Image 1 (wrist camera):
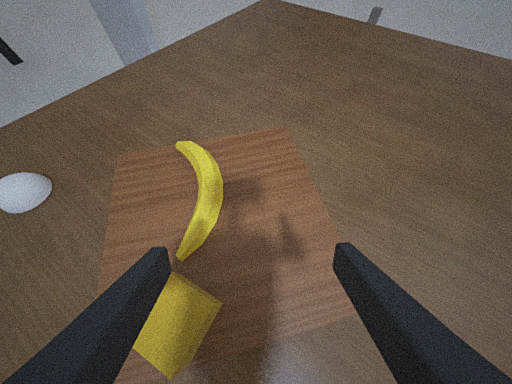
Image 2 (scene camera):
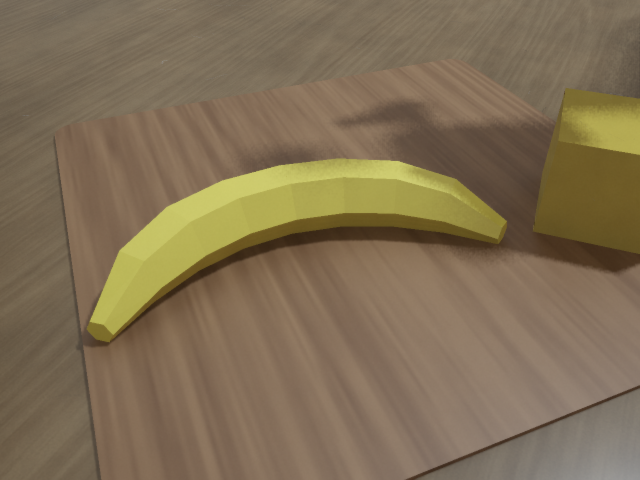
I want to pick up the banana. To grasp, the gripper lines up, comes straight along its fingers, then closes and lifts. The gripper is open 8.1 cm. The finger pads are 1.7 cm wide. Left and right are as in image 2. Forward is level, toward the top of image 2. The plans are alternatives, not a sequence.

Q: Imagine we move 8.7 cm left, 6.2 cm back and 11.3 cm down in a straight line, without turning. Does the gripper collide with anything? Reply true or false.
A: false

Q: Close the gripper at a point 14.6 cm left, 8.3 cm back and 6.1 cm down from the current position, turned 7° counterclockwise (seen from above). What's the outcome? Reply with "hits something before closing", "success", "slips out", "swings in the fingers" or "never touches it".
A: never touches it

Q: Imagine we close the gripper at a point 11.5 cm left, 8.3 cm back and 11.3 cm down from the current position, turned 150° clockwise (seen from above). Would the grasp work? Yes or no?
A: Yes

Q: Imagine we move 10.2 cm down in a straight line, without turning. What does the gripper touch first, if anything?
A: The block
